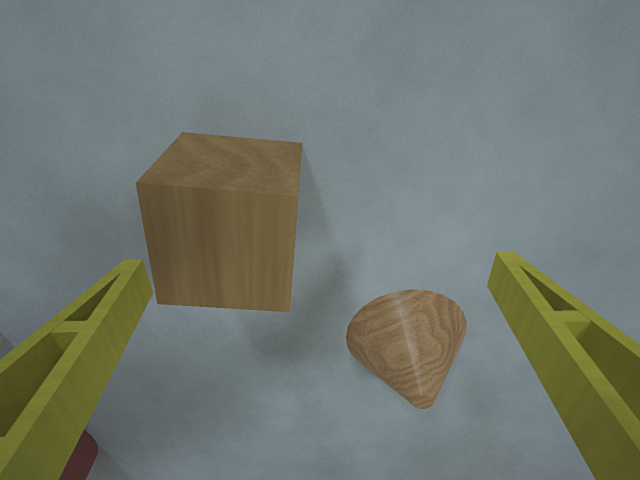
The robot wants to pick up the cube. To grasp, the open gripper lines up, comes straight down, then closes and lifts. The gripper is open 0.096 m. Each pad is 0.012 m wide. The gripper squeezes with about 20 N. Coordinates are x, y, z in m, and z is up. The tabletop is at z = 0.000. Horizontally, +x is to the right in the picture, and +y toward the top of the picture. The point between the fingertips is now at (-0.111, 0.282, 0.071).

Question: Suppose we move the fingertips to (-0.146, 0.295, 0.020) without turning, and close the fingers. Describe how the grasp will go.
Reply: It's held firmly, and lifts cleanly.
